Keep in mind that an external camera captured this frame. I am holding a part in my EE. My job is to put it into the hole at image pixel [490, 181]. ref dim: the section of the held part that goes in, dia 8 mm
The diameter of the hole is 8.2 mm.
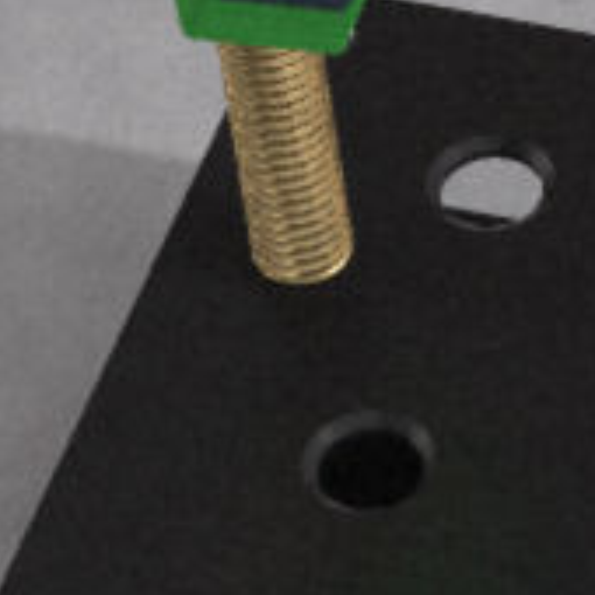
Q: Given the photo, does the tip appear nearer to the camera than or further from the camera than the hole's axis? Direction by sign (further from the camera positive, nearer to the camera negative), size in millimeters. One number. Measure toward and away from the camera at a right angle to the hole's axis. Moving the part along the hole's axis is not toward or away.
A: -5.4
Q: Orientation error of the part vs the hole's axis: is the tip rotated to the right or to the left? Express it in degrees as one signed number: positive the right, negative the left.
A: 1
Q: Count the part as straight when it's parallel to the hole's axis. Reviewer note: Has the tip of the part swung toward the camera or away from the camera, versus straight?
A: The tip has swung 4° toward the camera.
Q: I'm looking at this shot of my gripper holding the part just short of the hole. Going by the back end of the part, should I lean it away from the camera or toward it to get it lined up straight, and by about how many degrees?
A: Toward the camera, 4°
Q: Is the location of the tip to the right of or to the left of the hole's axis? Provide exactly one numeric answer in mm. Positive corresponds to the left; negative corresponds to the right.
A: 15.3
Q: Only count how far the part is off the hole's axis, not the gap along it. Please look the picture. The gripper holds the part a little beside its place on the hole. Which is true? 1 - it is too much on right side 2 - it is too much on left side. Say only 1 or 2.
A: 2
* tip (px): [303, 252]
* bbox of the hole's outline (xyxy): [438, 144, 542, 219]
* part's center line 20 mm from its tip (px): [273, 64]
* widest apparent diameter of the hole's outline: 104 px
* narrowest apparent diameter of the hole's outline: 75 px
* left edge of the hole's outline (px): [438, 188]
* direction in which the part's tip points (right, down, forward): [0.01, 0.72, 0.69]
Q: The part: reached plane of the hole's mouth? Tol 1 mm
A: yes
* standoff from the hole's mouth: 0.4 mm
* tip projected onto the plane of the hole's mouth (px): [304, 256]
